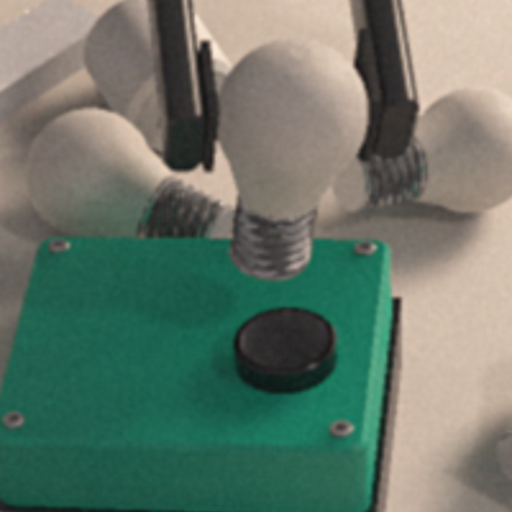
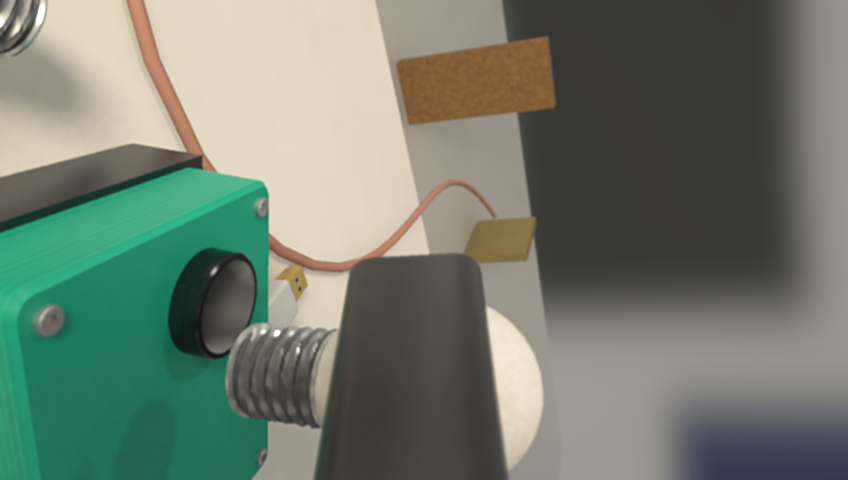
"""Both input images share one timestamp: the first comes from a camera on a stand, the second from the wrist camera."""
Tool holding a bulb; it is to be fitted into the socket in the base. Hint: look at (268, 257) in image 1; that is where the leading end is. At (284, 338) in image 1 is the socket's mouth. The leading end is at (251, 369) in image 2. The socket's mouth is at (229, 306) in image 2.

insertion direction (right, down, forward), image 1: [0.17, 0.68, 0.71]
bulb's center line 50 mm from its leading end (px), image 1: (300, 55)

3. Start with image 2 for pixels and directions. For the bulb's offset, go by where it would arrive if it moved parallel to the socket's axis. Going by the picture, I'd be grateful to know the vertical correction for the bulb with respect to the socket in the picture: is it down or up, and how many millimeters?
Up, 10.2 mm

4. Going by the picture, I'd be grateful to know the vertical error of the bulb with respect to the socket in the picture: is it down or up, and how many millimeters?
Down, 10.2 mm

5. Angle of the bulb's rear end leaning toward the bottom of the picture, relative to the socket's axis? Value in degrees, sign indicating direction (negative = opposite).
-7

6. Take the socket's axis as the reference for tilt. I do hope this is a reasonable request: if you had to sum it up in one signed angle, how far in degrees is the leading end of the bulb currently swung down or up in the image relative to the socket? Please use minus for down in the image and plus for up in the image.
-7°

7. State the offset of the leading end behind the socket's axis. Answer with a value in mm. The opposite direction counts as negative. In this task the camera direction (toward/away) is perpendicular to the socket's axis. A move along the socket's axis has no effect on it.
-7.8
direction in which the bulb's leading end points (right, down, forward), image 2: [-0.95, -0.04, 0.31]
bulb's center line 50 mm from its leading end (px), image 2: (535, 402)

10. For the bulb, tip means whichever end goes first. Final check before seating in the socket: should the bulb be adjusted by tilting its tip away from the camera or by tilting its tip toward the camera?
It should be adjusted by tilting its tip 7° toward the camera.

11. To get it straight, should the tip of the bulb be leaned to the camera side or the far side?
Lean it 7° to the camera side.
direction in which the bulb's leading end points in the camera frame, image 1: [0.01, 0.68, 0.73]
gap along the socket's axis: 11.9 mm
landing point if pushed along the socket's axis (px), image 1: (271, 300)
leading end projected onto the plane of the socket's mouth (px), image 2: (192, 354)
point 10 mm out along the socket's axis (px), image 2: (275, 317)
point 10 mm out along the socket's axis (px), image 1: (282, 302)

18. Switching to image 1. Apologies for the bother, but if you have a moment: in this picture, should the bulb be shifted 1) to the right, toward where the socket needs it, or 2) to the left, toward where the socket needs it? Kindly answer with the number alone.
1

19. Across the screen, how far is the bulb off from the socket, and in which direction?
2.3 mm to the left
